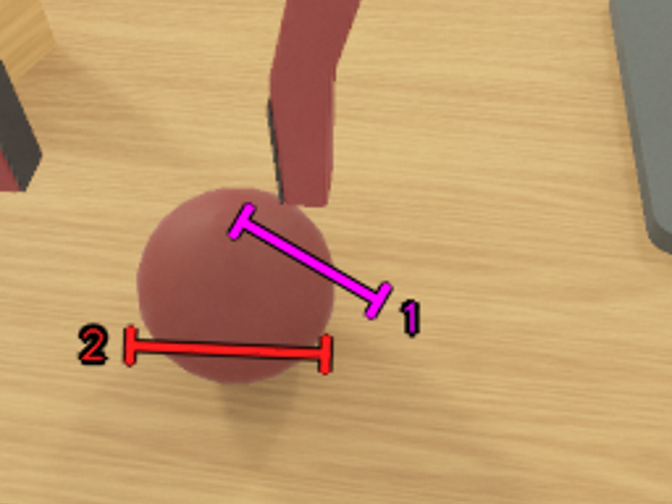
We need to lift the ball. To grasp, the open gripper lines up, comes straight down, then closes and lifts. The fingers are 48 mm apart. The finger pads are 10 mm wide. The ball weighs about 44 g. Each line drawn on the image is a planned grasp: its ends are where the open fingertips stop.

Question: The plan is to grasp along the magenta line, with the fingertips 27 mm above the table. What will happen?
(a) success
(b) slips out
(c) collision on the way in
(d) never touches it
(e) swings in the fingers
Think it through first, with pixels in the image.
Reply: Open fingertips: (241, 221) and (378, 300)
Way in: a finger hits the ball at (220, 190).
Answer: c
